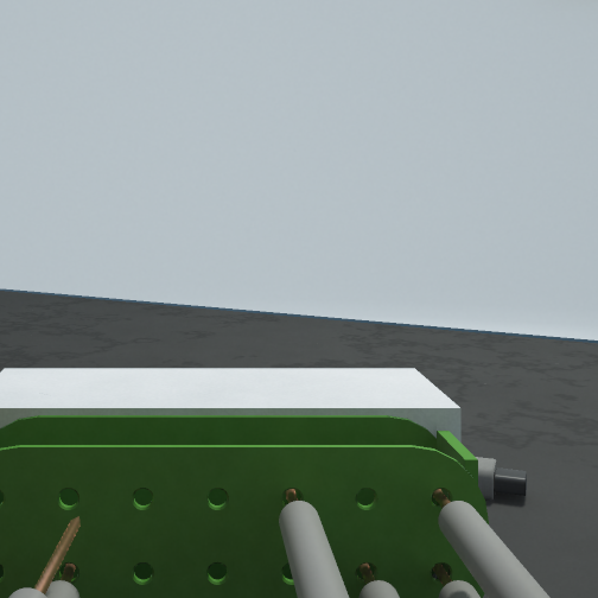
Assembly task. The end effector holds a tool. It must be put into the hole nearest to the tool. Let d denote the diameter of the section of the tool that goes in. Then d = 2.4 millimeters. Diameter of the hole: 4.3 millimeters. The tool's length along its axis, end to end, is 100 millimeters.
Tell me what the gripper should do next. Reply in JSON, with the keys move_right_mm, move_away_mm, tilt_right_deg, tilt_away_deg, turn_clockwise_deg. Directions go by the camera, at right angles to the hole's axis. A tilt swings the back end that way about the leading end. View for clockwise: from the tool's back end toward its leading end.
{"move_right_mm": -3.6, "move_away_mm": 0.4, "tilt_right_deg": 4, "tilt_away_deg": -5, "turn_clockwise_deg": 0}
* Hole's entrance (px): [68, 498]
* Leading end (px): [78, 517]
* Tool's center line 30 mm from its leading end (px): [42, 585]
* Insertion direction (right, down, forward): [0.00, 0.00, 1.00]
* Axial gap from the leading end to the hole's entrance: 0.90 cm
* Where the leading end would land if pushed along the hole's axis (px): [83, 502]
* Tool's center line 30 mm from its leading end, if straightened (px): [58, 577]
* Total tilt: 6 deg
